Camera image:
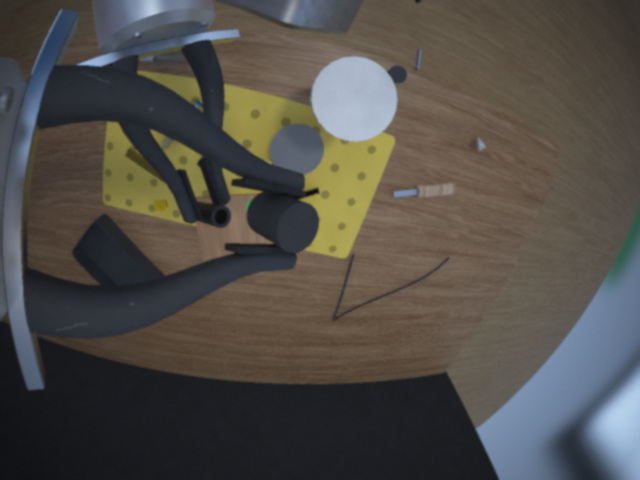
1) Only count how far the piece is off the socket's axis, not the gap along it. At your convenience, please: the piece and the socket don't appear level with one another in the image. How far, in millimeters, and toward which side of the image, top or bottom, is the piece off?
Toward the top, 7.9 mm

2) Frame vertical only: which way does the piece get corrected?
Toward the bottom

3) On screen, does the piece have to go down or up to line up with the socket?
Down

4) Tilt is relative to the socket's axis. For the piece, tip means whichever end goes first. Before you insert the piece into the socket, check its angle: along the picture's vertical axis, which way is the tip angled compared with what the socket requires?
Up

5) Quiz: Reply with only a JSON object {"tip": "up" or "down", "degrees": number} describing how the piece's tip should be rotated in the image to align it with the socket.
{"tip": "down", "degrees": 8}

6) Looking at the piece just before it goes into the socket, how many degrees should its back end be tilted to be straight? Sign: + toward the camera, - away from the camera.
-5°

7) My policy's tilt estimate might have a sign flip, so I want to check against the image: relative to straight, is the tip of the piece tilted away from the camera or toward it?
The tip is tilted away from the camera.
